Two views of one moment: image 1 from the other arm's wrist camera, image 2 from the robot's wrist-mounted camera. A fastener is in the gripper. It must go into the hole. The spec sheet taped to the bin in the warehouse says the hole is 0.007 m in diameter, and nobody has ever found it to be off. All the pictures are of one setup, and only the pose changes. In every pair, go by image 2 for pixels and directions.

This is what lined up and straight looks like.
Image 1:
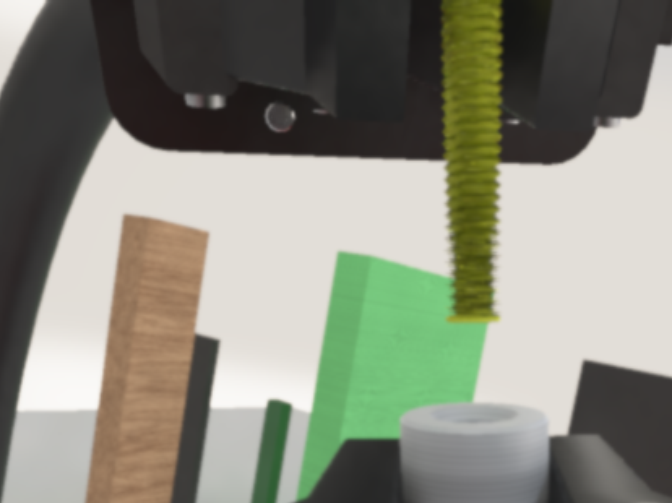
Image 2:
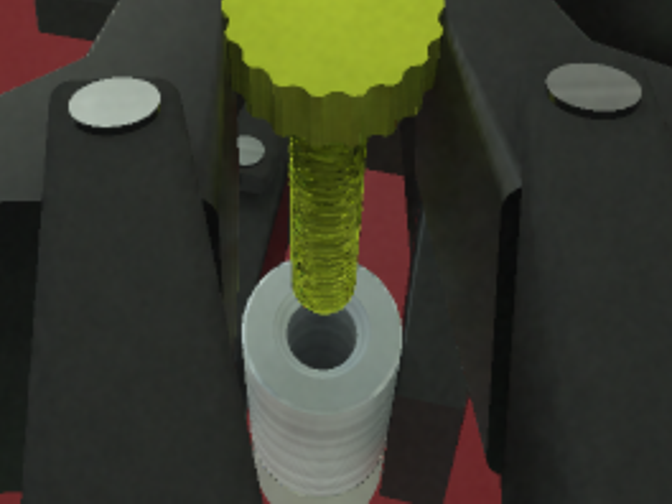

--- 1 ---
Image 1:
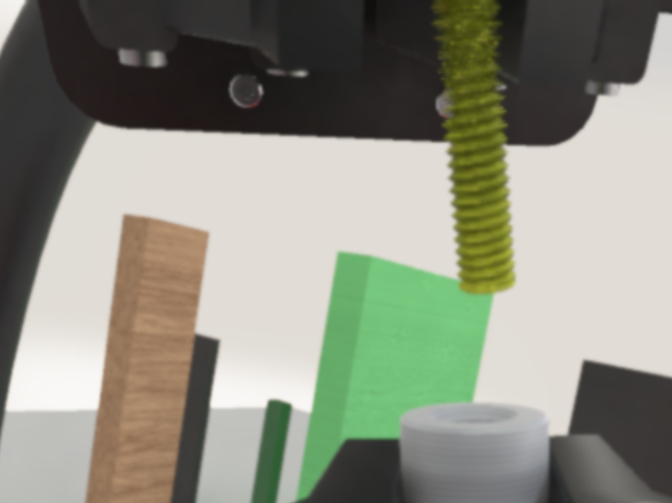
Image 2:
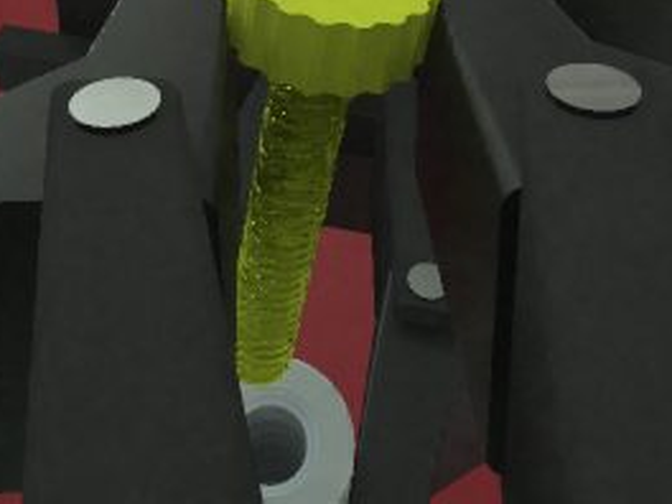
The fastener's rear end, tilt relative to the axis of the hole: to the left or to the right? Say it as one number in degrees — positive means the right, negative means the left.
10
